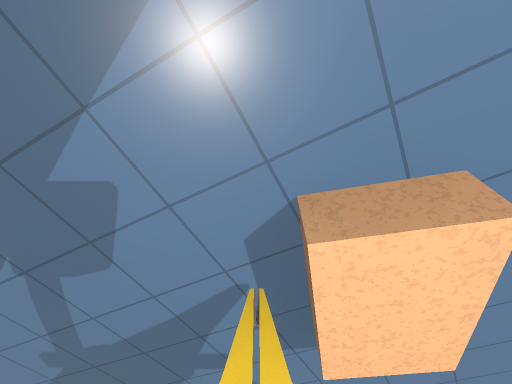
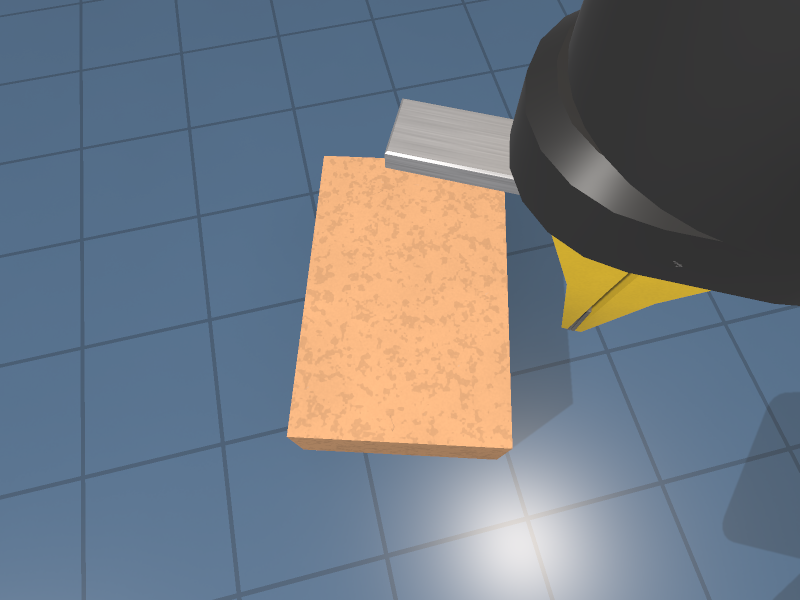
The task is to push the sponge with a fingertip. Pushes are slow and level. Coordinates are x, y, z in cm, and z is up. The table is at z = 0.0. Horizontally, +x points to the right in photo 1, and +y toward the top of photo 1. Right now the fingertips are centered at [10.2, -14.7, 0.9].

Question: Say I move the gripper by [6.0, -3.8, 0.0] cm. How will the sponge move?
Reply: It slides, and turns counterclockwise by about 25° (seen from above).

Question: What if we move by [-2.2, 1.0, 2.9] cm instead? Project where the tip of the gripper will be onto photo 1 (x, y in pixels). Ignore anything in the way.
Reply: [200, 337]

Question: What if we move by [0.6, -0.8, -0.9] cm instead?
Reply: [267, 285]
